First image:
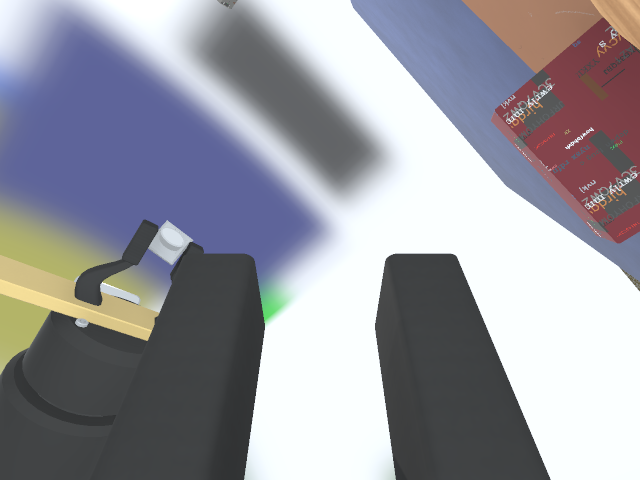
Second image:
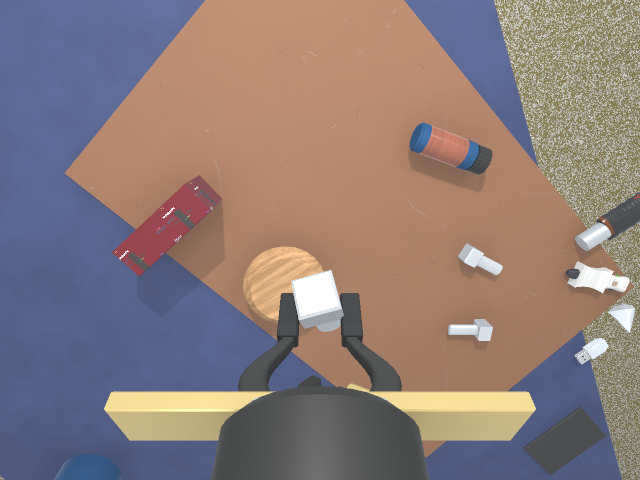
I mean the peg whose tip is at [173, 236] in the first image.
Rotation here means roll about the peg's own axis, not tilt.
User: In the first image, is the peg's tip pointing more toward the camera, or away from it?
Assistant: toward
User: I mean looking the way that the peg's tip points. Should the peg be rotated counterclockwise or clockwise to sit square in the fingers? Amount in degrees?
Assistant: 13° clockwise
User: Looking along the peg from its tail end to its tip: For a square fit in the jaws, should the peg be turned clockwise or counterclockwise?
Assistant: clockwise
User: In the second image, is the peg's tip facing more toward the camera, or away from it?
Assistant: away
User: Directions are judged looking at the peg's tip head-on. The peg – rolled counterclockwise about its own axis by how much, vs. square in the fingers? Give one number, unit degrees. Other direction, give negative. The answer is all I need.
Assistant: -13
